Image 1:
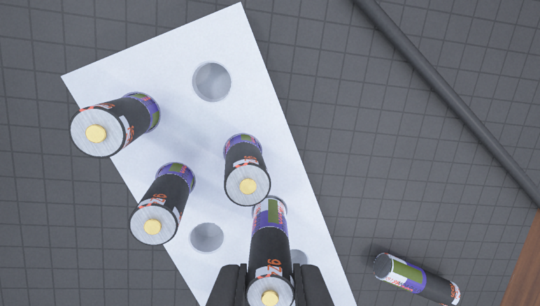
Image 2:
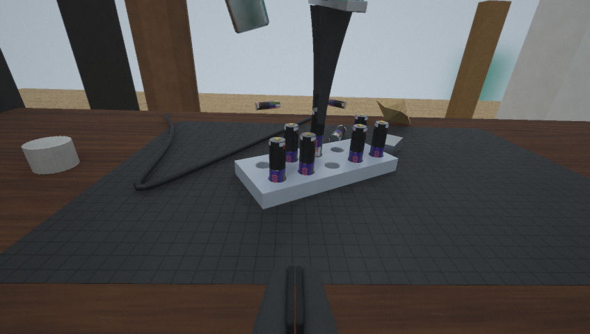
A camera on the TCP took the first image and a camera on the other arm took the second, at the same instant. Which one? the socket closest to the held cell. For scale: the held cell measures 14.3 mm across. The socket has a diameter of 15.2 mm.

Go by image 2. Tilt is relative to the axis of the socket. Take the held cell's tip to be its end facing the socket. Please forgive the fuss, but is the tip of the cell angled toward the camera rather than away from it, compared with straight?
No

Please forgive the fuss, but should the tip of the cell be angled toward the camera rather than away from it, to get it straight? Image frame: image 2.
Yes

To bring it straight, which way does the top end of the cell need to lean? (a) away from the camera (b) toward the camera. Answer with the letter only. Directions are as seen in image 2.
a

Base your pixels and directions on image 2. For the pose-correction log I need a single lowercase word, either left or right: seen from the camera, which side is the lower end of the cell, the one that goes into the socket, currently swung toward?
left
